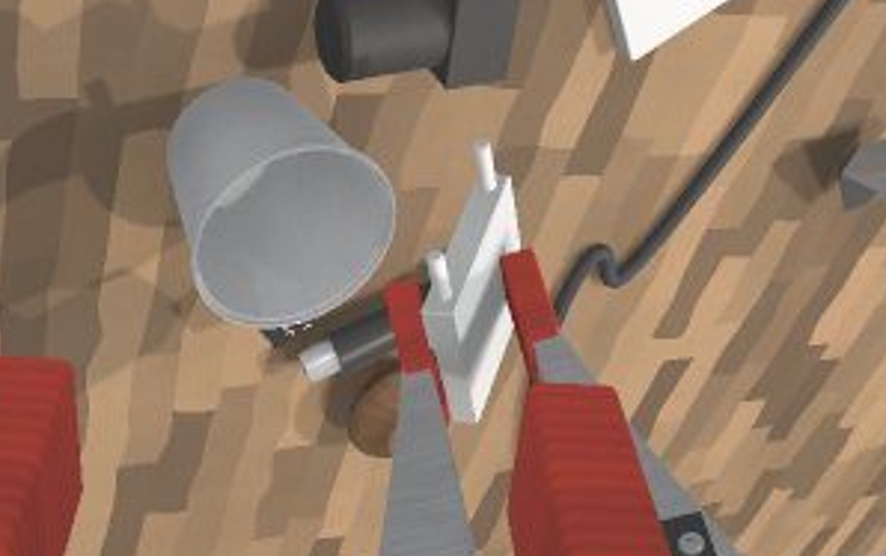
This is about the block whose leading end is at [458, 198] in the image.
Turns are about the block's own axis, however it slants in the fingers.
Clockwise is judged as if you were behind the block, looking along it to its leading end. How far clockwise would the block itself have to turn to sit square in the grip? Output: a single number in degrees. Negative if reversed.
28
